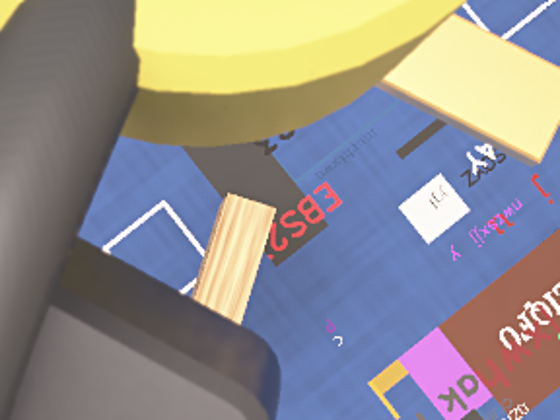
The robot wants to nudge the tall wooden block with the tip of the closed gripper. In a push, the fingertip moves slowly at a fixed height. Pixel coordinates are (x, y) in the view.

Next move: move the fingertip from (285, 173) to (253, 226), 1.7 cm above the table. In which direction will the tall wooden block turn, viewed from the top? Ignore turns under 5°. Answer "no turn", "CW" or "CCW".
no turn
